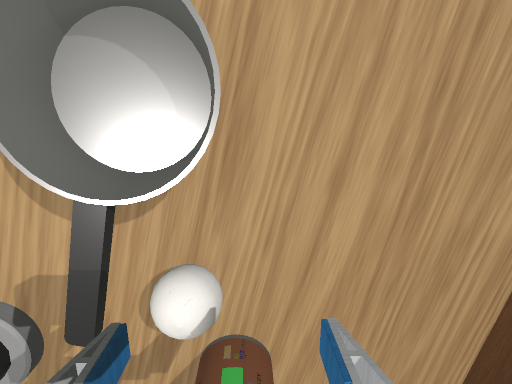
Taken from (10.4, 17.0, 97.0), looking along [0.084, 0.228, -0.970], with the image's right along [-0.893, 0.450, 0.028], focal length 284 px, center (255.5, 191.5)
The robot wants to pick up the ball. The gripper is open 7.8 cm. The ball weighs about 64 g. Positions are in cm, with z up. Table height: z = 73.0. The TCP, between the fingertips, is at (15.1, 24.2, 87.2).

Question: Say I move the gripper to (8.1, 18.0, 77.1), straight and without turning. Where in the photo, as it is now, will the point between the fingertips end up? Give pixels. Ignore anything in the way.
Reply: (283, 119)

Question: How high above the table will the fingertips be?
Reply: 4.1 cm

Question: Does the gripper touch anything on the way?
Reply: Yes

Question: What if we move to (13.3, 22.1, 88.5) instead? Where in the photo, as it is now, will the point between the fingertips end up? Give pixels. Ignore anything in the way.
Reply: (240, 296)

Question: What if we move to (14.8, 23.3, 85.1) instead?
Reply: (225, 286)
